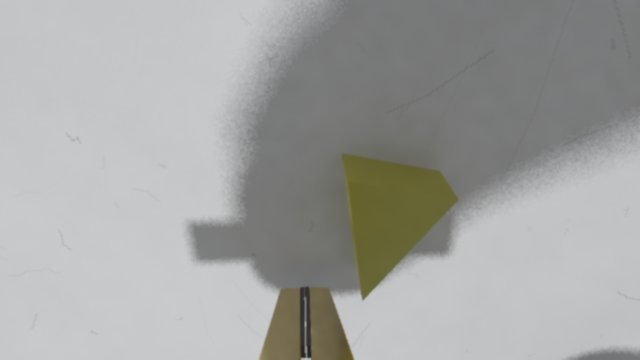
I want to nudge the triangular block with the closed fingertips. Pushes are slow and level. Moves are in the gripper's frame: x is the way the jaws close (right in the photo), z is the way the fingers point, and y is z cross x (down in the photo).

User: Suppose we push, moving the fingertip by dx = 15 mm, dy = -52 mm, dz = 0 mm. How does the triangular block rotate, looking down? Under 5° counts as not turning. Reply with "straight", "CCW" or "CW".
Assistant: CW
